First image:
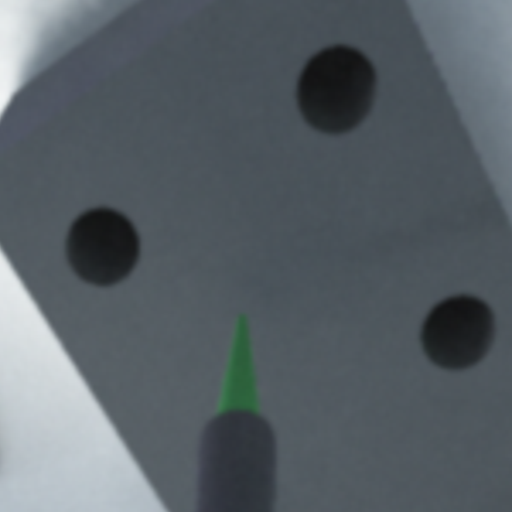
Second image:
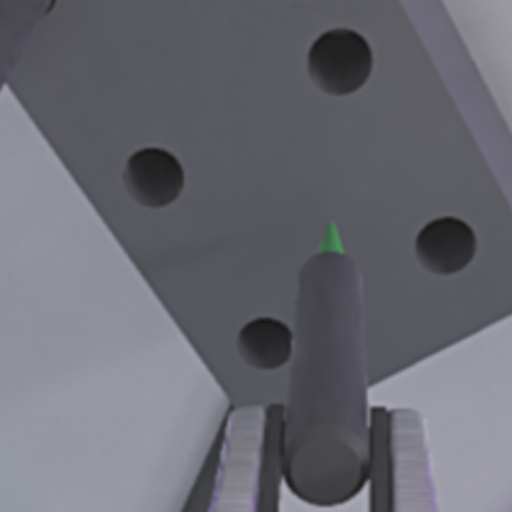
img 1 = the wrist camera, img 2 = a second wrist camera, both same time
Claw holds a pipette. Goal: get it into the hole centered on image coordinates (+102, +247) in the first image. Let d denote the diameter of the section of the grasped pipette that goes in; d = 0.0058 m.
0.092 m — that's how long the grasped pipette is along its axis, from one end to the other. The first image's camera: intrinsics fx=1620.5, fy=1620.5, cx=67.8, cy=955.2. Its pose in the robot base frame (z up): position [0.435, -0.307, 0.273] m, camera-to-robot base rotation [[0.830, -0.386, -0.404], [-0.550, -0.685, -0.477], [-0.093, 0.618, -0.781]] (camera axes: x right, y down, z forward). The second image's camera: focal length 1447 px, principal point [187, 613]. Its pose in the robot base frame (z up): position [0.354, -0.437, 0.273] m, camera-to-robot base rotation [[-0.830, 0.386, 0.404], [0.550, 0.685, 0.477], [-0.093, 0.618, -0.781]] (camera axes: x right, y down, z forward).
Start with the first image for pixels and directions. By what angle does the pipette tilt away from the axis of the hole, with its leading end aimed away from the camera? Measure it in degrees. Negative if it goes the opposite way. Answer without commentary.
-9
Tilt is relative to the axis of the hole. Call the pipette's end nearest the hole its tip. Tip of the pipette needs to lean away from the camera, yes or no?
Yes
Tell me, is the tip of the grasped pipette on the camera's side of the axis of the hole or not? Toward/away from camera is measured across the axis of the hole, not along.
No
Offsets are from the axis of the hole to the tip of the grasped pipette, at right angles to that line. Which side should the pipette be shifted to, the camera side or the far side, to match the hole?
The camera side, 3.8 mm.
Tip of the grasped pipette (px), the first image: [242, 317]
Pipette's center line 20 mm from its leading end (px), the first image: [239, 398]
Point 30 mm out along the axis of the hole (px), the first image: [82, 321]
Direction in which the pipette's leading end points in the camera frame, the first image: [0.09, -0.74, 0.67]
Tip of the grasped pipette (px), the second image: [331, 225]
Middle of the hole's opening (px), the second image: [445, 246]
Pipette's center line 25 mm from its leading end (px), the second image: [330, 272]
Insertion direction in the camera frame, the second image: [0.09, -0.62, 0.78]
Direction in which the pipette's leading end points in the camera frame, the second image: [0.09, -0.48, 0.87]
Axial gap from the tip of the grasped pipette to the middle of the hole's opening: 7.6 mm
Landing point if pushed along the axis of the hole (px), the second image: [331, 205]
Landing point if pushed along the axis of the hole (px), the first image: [243, 299]
